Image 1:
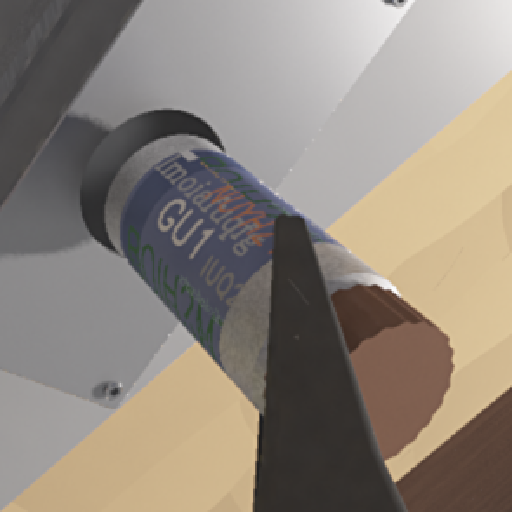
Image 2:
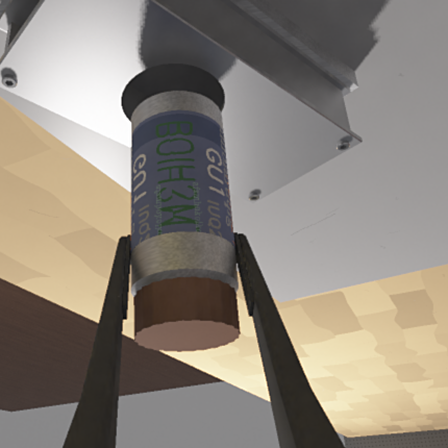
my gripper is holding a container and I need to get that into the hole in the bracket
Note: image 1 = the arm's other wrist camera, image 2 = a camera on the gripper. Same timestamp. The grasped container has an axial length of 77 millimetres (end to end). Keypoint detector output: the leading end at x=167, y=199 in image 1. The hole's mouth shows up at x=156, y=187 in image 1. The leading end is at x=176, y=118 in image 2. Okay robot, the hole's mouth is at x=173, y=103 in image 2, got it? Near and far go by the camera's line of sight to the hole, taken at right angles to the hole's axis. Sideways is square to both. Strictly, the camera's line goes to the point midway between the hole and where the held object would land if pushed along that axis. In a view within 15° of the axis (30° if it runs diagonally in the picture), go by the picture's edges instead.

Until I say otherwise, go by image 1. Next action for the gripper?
It's lined up and straight, so slide it straight in.
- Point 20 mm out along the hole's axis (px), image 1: x=197, y=226
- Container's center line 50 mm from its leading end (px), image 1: x=289, y=315
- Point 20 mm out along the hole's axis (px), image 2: x=174, y=149
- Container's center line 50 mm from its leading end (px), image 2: x=182, y=249
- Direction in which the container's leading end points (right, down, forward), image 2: [-0.03, -0.90, 0.44]
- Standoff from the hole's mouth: 7.9 mm
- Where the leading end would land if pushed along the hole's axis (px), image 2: x=175, y=100
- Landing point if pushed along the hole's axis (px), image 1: x=152, y=184

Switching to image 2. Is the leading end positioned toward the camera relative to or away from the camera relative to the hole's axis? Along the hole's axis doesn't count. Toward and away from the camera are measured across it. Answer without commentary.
Toward

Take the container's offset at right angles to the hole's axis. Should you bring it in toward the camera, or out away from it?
Out away from it
